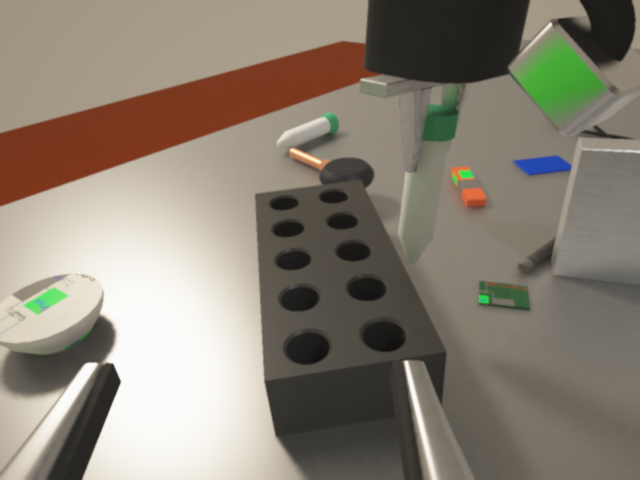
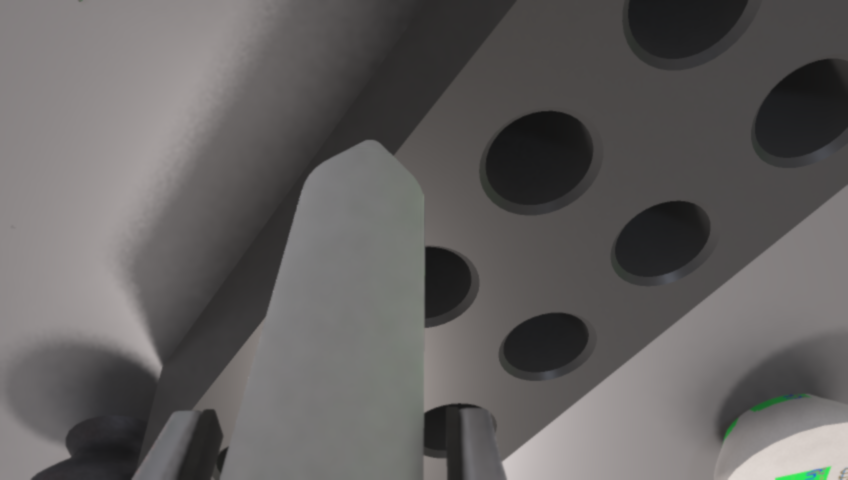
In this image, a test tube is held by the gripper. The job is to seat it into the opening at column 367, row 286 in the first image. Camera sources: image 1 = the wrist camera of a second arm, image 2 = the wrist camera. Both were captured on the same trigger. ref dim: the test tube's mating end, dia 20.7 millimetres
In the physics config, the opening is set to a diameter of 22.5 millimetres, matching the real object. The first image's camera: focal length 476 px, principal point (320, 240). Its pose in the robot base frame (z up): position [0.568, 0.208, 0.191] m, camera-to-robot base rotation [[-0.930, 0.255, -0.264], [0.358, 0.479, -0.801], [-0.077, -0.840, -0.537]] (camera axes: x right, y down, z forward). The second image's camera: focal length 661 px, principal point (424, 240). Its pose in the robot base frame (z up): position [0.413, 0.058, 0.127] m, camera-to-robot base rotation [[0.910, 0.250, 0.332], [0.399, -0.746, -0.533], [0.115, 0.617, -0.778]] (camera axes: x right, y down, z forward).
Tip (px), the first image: (411, 261)
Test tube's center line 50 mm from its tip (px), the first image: (422, 185)
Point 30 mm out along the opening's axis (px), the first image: (365, 244)
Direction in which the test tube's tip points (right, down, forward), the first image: [-0.03, 0.87, 0.48]
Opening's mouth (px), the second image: (541, 164)
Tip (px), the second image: (370, 152)
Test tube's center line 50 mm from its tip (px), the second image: (343, 342)
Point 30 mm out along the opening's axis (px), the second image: (586, 258)
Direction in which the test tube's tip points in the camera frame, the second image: [0.01, -0.60, 0.80]
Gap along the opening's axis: 2.4 mm
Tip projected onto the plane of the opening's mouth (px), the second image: (370, 145)
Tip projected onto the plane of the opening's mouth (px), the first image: (411, 264)

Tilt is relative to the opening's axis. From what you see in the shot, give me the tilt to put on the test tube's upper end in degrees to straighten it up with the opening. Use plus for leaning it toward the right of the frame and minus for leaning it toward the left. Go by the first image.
-6°

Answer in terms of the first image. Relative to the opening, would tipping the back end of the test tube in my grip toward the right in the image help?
No

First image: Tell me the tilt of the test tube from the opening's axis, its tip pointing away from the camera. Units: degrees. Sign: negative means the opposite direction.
-4

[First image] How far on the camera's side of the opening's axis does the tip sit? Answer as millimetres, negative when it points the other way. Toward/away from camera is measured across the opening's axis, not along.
-22.9

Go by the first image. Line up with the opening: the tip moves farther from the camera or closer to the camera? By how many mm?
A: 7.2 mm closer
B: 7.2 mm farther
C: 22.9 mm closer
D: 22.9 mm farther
C

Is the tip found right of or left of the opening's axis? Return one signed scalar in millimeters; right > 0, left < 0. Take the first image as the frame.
26.5

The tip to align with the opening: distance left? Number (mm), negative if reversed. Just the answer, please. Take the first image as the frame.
26.5

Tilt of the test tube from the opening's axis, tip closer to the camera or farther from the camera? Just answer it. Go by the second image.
Farther
